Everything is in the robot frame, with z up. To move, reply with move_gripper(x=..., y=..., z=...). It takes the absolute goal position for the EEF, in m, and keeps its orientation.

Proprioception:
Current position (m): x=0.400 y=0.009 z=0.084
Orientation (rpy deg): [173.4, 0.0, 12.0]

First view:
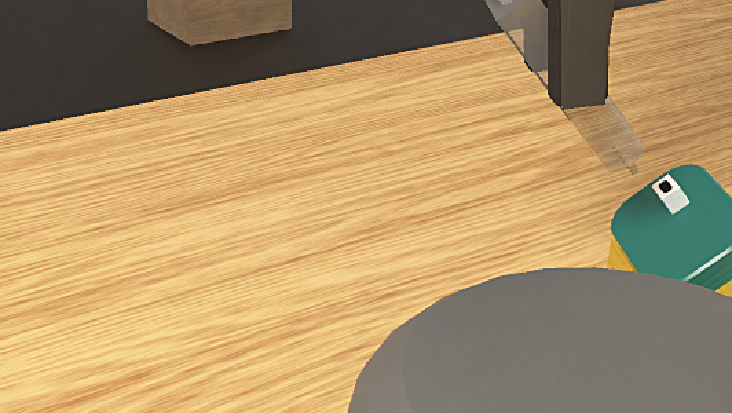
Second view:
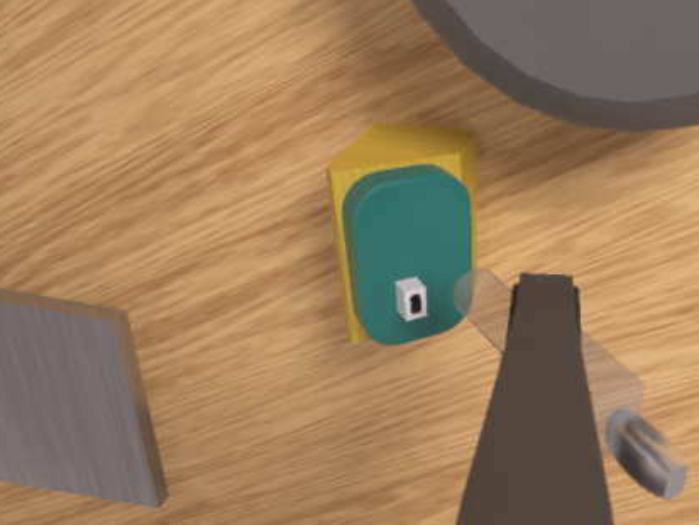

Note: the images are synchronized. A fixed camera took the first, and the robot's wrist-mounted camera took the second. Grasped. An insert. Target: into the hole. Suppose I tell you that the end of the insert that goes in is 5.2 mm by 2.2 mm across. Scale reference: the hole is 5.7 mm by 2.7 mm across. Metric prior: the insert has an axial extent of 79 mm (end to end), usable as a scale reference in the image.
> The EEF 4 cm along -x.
move_gripper(x=0.360, y=0.009, z=0.084)
